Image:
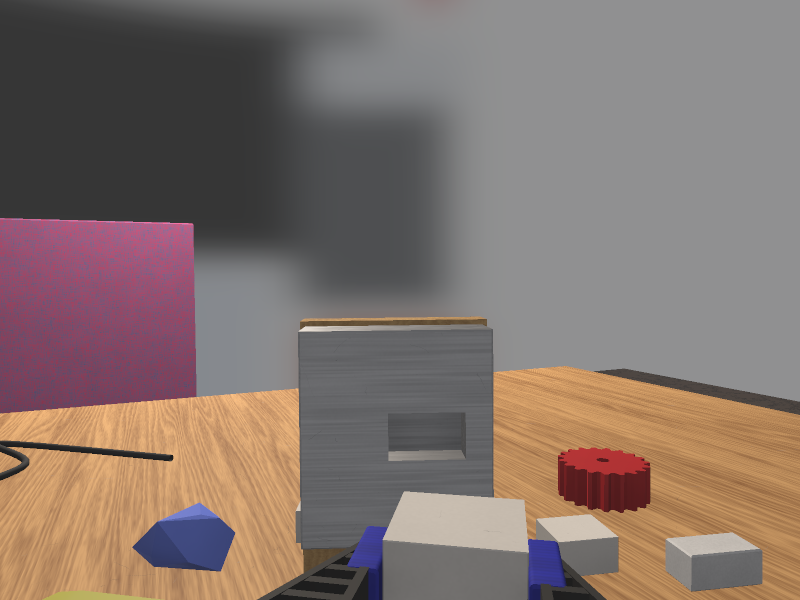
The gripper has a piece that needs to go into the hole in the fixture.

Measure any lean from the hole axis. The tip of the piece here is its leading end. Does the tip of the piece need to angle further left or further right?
Further left
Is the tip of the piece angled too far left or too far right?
Too far right
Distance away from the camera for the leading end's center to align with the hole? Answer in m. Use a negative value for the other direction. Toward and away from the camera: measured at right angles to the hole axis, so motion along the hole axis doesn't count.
0.0040
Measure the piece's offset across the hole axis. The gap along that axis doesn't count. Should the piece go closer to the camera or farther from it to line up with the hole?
Farther
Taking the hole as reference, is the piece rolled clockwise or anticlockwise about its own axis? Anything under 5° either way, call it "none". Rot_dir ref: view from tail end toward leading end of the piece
none
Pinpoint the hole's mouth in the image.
[427, 436]
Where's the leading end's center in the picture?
[462, 528]
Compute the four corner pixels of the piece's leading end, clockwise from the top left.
[404, 490], [524, 499], [523, 566], [404, 556]
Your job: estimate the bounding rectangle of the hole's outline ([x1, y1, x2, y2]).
[388, 412, 465, 461]
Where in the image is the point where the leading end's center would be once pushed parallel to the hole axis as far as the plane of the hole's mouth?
[426, 425]
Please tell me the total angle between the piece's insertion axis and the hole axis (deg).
13
